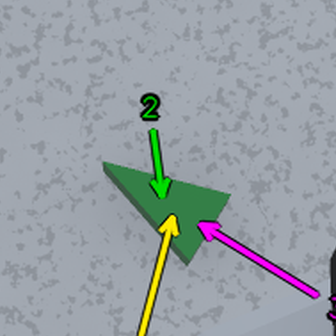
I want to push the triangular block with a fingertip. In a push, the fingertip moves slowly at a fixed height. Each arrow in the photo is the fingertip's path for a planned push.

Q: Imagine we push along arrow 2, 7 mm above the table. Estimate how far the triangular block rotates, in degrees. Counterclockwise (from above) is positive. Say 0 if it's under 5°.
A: 37
